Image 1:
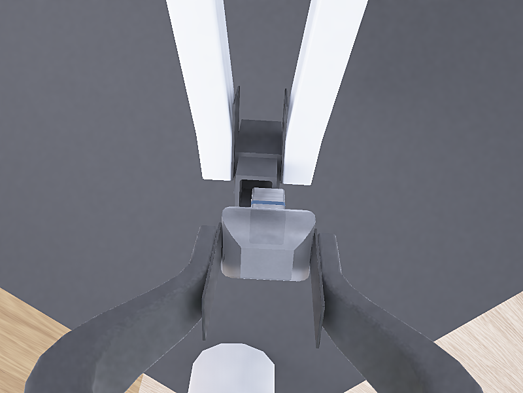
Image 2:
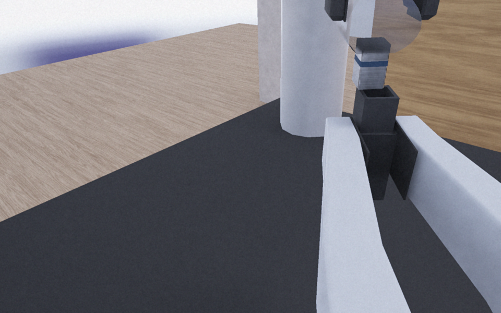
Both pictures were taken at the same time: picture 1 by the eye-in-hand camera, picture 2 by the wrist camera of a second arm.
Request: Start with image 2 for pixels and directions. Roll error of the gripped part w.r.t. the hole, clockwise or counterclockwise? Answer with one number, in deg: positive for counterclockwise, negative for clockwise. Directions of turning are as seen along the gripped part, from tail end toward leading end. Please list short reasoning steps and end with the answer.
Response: Across its leading end, its midline runs from (355, 84) to (379, 84)
Matched to the hole, that would run from (355, 84) to (379, 84)
So it's rolled about 0°
Final answer: 0
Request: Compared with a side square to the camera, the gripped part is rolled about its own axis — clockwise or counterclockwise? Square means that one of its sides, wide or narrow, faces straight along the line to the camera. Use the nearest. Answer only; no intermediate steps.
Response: counterclockwise
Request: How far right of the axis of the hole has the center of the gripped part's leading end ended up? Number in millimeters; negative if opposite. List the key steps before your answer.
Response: Leading end at (367, 84), hole at (377, 91)
Gap along the axis ≈ 2.7 mm
Pushed straight in, it lands at (366, 91)
Its miss has a component of 10.9 px left
Scale that way ≈ 2.67 px/mm
Offset = 10.9 / 2.67 = 4.1 mm
Final answer: -4.1
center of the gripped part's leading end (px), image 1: (267, 201)
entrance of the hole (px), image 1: (255, 194)
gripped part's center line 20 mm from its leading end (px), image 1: (267, 235)
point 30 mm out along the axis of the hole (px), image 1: (250, 247)
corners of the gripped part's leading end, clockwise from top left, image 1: (253, 187), (283, 189), (281, 215), (252, 214)
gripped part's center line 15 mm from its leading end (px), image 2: (372, 45)
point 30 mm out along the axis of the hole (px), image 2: (391, 10)
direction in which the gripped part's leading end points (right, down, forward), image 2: [0.04, 0.84, 0.54]
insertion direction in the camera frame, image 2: [0.02, 0.85, 0.53]
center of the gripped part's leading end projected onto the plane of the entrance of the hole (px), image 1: (267, 197)
